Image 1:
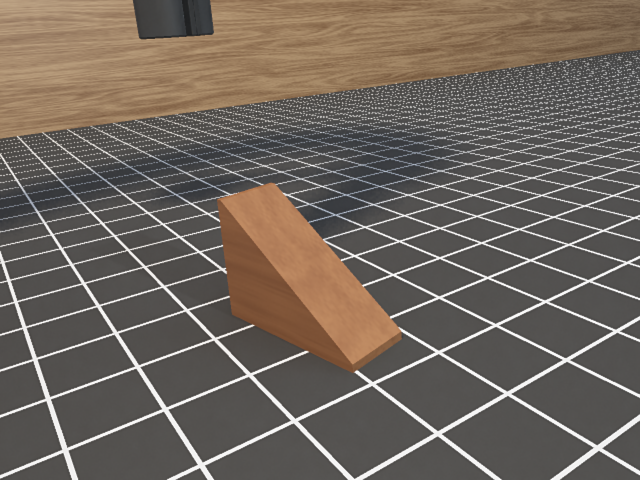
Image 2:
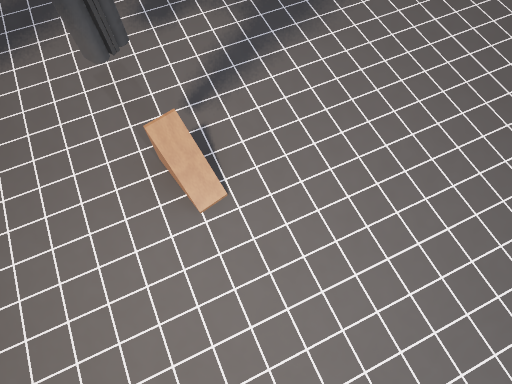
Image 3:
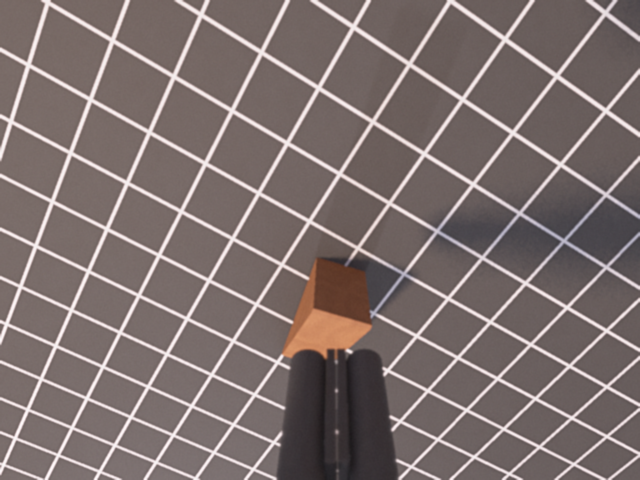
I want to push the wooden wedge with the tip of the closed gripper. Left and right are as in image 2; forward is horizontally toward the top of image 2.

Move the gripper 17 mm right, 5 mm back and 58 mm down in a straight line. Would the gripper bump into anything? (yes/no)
yes
